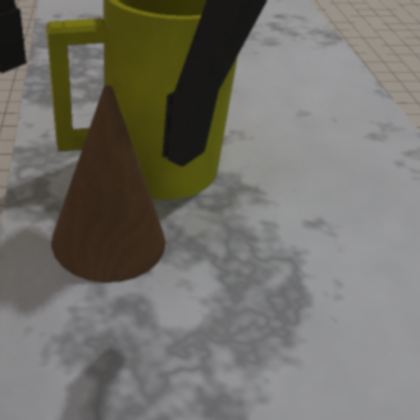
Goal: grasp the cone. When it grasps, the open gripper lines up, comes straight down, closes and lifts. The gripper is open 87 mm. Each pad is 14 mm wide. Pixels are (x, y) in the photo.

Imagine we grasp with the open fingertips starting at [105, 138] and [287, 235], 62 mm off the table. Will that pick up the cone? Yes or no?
No
